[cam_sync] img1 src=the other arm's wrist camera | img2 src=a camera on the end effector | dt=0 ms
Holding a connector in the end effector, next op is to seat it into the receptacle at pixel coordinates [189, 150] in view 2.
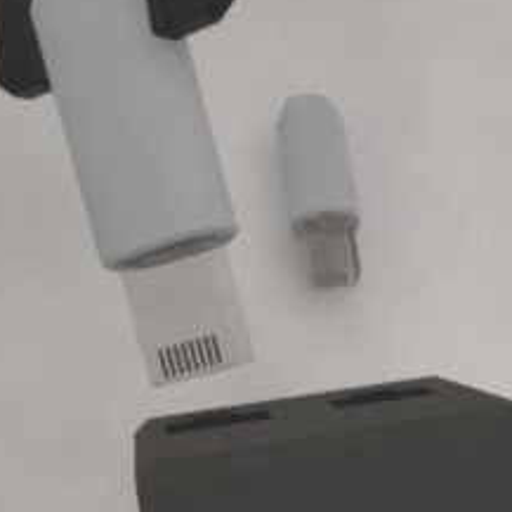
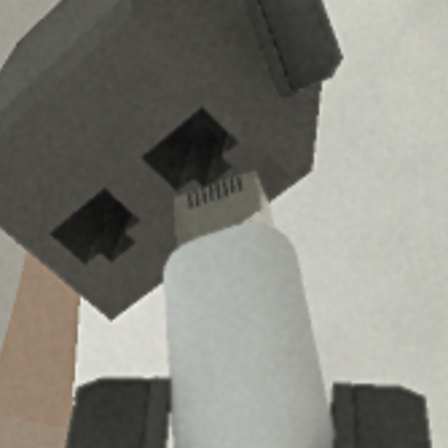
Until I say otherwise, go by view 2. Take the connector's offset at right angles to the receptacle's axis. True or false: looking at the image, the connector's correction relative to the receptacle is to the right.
False
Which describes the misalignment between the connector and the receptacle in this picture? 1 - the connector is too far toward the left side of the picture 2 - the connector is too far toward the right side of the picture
2
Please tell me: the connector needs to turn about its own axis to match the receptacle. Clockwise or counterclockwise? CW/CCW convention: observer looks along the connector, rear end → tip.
counterclockwise
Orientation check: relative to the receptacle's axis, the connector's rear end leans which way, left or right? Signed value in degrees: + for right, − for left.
11
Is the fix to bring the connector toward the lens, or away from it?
Toward the lens, 4 mm.
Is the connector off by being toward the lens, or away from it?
Away from the lens, 4 mm.
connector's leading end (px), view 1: (204, 373)
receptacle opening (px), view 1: (218, 422)
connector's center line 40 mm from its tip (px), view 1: (115, 48)
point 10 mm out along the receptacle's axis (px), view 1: (205, 335)
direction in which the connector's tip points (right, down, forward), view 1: [0.26, 0.96, 0.06]
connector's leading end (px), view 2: (222, 202)
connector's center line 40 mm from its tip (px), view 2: (249, 408)
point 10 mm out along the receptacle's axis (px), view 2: (178, 187)
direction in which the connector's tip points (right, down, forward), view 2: [-0.11, -0.63, 0.76]
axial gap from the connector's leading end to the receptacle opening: 5 mm
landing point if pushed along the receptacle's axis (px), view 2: (226, 183)
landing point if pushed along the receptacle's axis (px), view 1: (210, 414)
